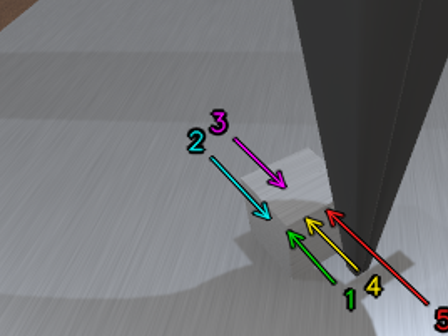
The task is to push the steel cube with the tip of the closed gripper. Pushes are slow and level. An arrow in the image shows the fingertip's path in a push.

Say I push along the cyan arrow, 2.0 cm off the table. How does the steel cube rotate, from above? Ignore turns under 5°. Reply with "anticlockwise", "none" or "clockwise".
anticlockwise
